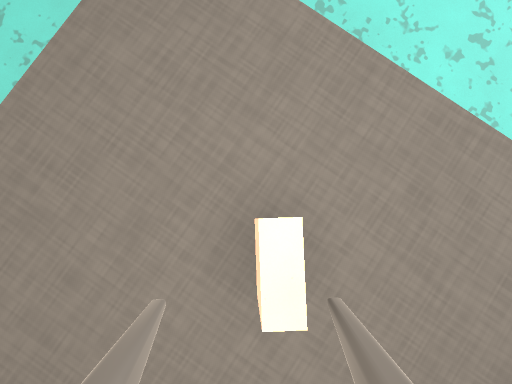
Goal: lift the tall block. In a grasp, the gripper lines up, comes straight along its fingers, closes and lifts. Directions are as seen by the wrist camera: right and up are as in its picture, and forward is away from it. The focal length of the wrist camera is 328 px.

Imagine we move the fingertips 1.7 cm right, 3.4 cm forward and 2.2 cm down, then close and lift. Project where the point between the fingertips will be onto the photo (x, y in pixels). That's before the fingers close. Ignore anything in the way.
(279, 321)

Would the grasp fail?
Yes
